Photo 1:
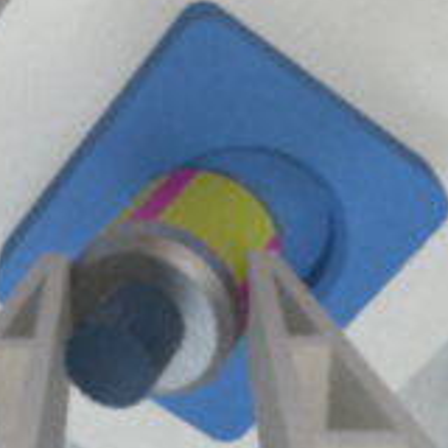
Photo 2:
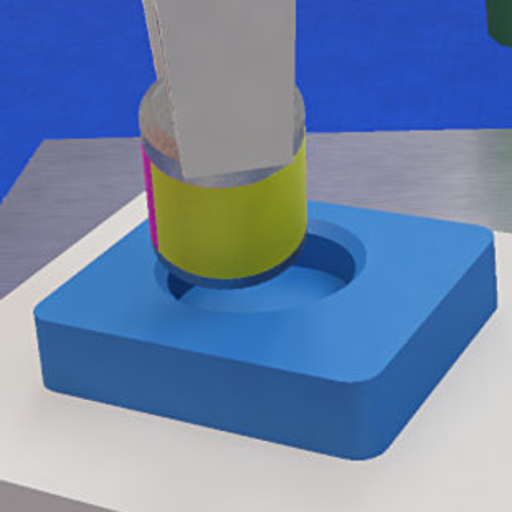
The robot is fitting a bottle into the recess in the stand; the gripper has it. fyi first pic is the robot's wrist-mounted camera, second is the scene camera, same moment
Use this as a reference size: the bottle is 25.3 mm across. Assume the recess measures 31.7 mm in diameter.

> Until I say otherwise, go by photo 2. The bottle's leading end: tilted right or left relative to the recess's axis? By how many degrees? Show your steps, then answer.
Leading end at [229, 239]
10 mm back along its center line: [226, 194]
If it were straight, that would be at [223, 182]
The difference has a component of 2.1 px right
At about 6.26 px/mm, that's 2.1 / 6.26 = 0.3 mm
Its rear end leans asin(0.3 / 10) = 2° that way, so its leading end points left
So: left, 2 deg
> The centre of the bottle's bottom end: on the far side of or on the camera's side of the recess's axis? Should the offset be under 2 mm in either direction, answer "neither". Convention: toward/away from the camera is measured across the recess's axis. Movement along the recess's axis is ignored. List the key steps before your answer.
Photo 2: leading end at [229, 239], recess at [260, 261]
Photo 1: leading end at [209, 235], recess at [241, 245]
Let g be the gap along the axis, d the offset away from photo 2's camera, and s the offset to the right in photo 2
s ≈ -4.7 mm
In photo 2 it looks 3.9 mm out along the axis: 0.9 g + 0.44 d = 3.9
In photo 1 it looks -4.8 mm across the axis (right is positive): 0.96 d - 0.28 s = -4.8
Solving: g = 7.4 mm, d = -6.4 mm
So: camera's side
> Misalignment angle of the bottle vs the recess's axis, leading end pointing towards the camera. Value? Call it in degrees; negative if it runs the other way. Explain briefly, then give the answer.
If it were straight, the bottle would be seen about 65° from end-on
It's seen about 44° from end-on
Its rear end leans 65 - 44 = 21° towards the camera, so its leading end points away from the camera
So: -21
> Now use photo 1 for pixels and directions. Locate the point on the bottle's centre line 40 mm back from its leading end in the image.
[113, 359]
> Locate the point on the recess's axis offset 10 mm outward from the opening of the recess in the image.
[246, 272]
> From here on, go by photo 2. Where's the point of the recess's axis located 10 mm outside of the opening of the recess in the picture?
[254, 206]
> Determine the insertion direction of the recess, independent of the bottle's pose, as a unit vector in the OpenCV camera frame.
[0.10, 0.96, 0.26]
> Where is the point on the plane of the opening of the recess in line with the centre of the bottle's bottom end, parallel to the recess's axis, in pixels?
[233, 281]
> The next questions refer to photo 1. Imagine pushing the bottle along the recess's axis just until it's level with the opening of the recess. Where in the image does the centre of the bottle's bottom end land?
[207, 216]
